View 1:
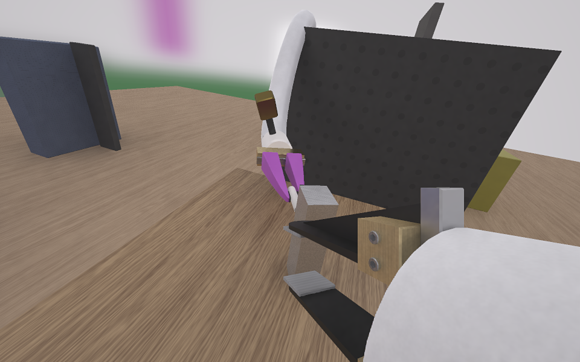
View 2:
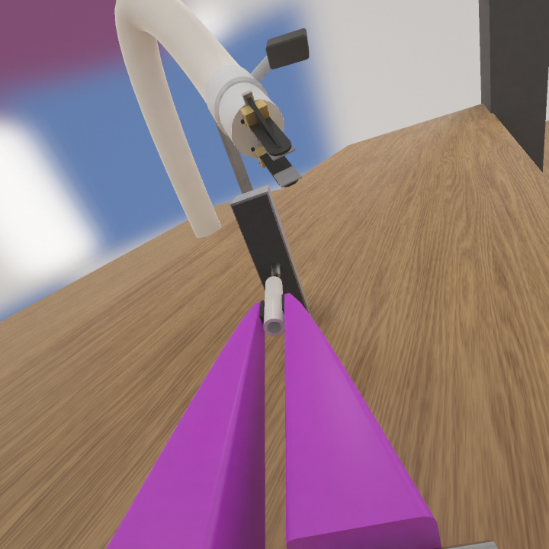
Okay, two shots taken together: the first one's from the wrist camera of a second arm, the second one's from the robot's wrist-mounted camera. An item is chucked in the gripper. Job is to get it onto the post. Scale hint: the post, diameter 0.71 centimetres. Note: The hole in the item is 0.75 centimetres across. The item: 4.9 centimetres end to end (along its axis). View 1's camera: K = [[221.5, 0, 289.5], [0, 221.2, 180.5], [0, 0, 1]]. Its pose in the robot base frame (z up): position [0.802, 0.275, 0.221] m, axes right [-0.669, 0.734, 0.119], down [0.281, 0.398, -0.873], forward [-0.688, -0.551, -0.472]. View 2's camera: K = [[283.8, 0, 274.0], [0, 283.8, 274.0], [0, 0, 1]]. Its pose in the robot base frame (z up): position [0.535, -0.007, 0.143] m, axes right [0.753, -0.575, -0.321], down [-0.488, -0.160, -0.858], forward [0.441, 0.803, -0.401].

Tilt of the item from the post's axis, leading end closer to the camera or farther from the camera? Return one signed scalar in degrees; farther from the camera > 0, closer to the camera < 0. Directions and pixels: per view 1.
-1
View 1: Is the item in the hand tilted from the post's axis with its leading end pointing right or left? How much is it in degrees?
0 deg
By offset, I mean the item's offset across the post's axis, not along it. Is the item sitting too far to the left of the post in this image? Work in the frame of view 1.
No
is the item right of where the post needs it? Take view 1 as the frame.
yes
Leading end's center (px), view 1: (298, 209)
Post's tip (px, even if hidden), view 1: (299, 215)
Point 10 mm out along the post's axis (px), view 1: (297, 210)
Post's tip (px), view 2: (275, 276)
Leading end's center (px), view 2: (273, 283)
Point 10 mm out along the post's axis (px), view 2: (276, 282)
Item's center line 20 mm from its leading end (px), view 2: (274, 298)
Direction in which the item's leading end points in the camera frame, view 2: [-0.01, -0.43, 0.90]
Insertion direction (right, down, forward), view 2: [0.00, -0.42, 0.91]
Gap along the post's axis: 11 mm
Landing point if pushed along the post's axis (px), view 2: (273, 276)
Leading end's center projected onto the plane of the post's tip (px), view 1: (300, 215)
